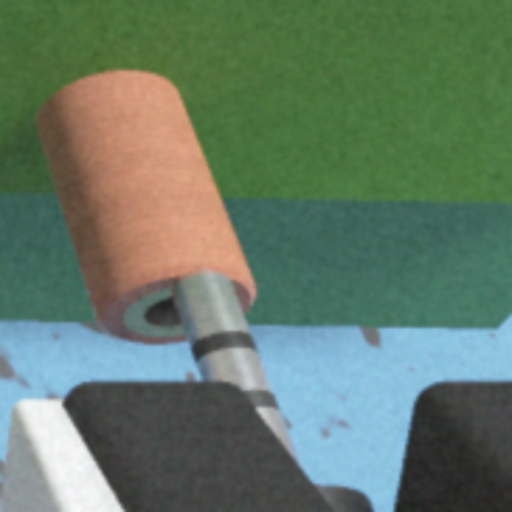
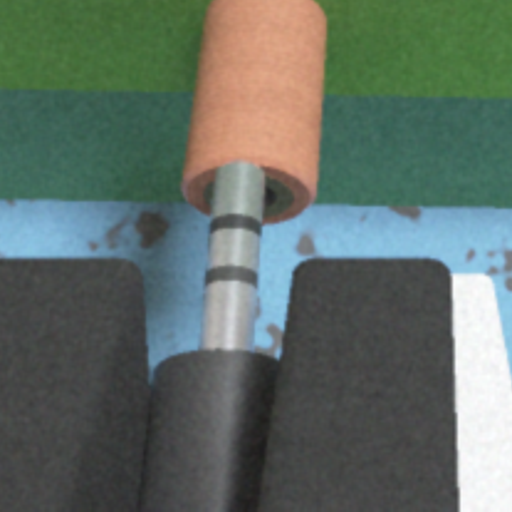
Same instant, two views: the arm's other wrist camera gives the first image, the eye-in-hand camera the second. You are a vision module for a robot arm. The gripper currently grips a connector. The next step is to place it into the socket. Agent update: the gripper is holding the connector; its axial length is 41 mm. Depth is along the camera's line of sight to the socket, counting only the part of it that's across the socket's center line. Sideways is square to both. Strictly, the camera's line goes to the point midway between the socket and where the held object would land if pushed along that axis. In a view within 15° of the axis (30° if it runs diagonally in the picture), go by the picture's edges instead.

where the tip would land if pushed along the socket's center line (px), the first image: [196, 275]
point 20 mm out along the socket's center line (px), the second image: [218, 496]
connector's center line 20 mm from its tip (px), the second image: [215, 479]
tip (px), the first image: [197, 278]
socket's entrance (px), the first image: [176, 310]

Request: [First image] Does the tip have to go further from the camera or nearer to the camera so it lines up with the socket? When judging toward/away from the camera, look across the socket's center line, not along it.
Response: further

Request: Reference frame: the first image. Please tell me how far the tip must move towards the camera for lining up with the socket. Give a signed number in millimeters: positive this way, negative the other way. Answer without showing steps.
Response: -4
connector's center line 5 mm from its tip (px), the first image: [226, 357]
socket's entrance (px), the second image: [248, 196]
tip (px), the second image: [240, 167]

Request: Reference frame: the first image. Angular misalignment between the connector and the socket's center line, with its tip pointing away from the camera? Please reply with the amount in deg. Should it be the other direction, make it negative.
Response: -3

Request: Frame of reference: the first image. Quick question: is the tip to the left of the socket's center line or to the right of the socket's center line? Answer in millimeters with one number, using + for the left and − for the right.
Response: -2

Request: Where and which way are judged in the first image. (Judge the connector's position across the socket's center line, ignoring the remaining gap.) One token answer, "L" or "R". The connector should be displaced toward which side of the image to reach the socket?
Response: L
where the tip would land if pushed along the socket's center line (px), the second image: [240, 165]
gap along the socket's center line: 0 mm

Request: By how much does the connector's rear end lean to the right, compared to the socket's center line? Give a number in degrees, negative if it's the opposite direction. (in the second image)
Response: 1
